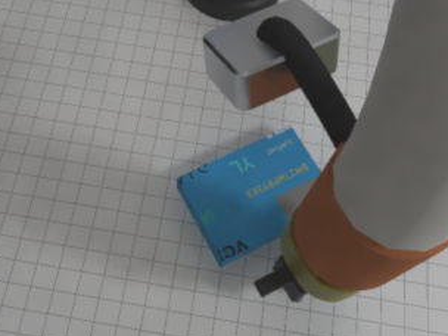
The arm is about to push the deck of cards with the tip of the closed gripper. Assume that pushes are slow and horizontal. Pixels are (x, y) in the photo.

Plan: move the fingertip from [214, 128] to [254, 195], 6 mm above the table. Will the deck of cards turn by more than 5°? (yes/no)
no
